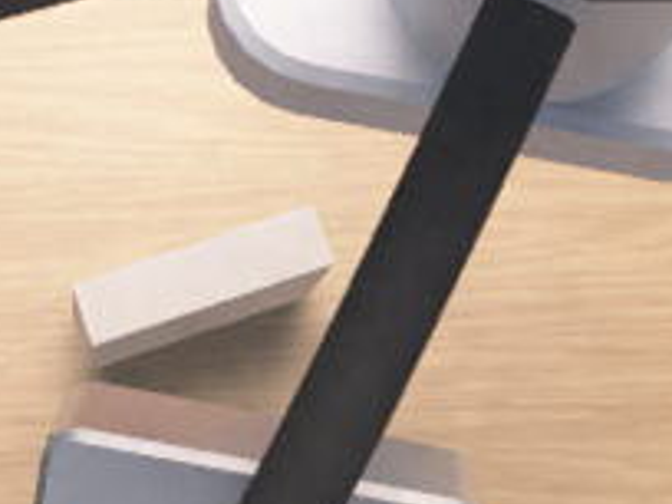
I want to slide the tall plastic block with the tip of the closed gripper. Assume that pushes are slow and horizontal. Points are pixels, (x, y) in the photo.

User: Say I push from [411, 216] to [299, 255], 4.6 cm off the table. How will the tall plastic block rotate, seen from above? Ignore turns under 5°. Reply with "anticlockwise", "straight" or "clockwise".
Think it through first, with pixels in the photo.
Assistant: In the photo, it goes mostly left.
The center of mass is at [196, 290]. Projected to the push's height, it's at [198, 285].
The push's line passes through the center of mass.
Pushing left, through the center of mass, slides it with almost no turn.
Answer: straight
